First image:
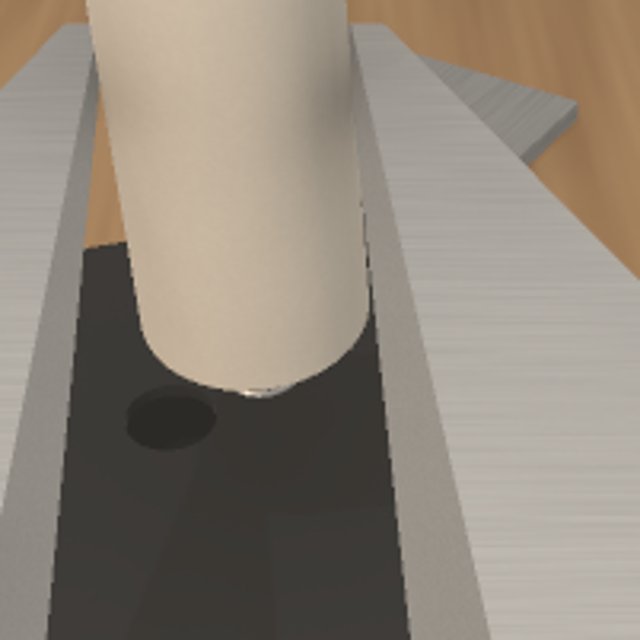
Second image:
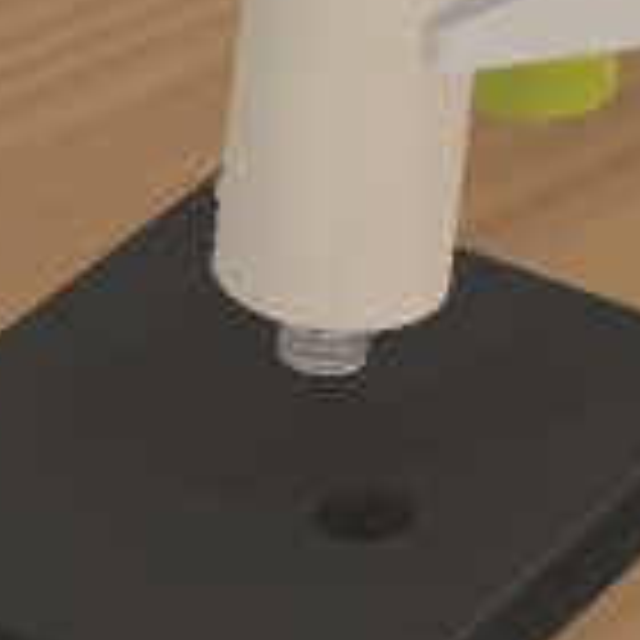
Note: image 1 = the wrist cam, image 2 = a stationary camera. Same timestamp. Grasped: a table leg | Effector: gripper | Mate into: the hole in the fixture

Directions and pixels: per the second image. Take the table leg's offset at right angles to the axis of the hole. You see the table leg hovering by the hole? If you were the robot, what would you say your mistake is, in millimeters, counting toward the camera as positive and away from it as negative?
-12.3 mm
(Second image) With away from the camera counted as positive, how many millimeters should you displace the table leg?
-12.3 mm
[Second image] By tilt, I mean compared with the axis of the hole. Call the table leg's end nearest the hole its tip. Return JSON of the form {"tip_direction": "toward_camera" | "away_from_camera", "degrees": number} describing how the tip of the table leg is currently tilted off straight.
{"tip_direction": "toward_camera", "degrees": 3}
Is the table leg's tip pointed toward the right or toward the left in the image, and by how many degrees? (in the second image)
Toward the left, 5°
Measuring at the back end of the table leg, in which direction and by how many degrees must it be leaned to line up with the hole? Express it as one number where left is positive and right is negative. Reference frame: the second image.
+5°
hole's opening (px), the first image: [170, 416]
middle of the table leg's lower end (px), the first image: [262, 367]
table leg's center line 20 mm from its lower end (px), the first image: [246, 237]
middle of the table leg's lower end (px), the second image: [321, 354]
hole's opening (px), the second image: [362, 511]
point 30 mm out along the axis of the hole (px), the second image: [366, 274]
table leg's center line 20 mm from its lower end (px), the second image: [340, 191]
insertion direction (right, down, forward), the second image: [-0.01, 0.80, 0.60]
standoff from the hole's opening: 12.1 mm
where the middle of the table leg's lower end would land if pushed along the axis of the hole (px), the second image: [320, 447]
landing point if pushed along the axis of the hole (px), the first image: [268, 444]
